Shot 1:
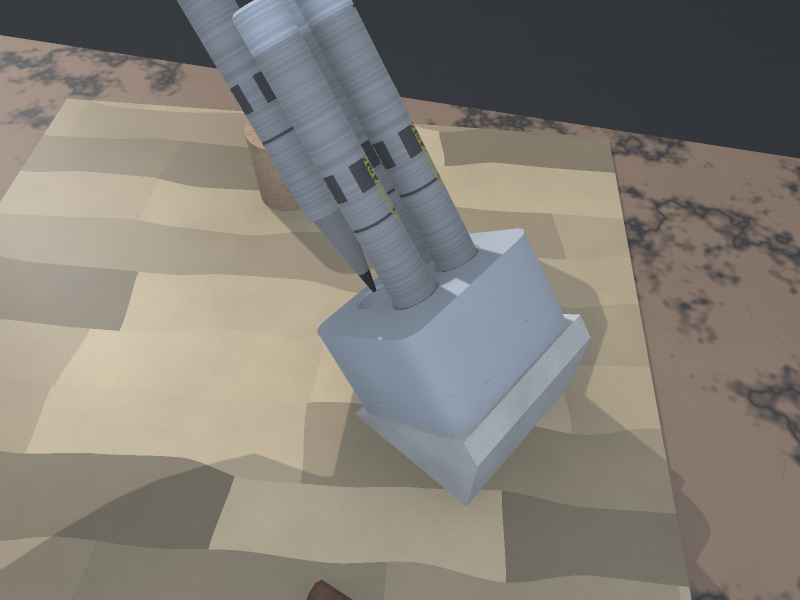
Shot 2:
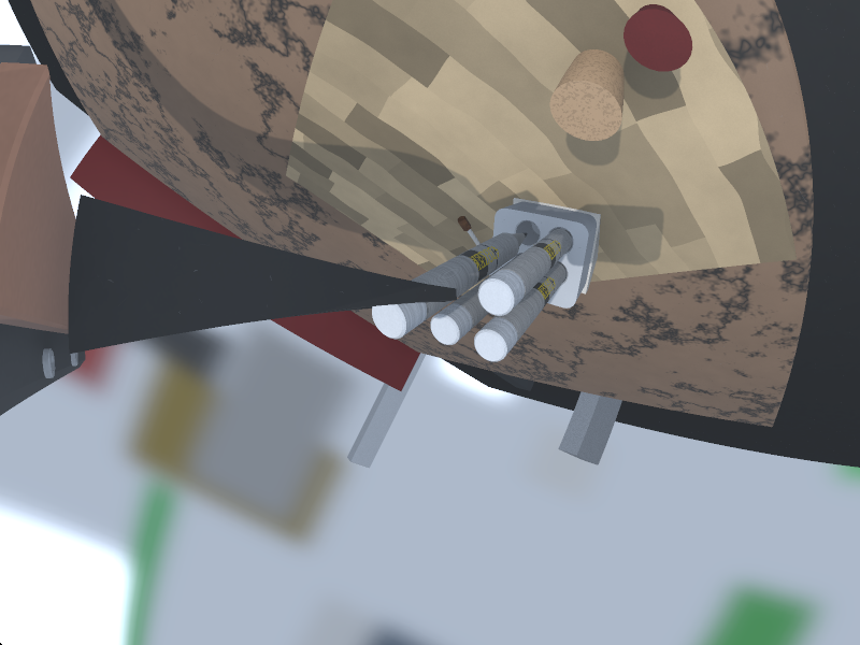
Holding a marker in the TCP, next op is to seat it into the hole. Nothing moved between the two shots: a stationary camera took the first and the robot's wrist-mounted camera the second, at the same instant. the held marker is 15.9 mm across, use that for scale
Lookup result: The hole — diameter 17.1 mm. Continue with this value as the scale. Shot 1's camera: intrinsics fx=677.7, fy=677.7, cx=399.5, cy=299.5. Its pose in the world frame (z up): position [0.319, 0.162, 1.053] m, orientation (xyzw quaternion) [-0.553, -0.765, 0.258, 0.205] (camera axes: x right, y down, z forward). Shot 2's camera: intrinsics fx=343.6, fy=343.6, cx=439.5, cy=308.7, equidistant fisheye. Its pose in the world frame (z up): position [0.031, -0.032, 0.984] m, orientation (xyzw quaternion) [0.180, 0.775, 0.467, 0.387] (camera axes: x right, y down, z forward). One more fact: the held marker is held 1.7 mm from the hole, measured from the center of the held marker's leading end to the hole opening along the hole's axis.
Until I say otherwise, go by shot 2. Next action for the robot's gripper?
It's lined up and straight, so slide it straight in.
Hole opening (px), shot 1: [377, 294]
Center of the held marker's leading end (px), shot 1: [374, 291]
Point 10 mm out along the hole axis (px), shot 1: [364, 272]
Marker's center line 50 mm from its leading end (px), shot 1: [306, 173]
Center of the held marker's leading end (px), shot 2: [526, 233]
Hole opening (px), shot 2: [527, 233]
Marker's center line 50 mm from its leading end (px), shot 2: [495, 252]
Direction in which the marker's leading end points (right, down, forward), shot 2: [0.55, -0.39, 0.74]
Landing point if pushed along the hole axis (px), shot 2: [527, 233]
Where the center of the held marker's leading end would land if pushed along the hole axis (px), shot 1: [376, 294]
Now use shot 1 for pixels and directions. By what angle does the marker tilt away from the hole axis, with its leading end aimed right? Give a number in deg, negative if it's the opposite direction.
0
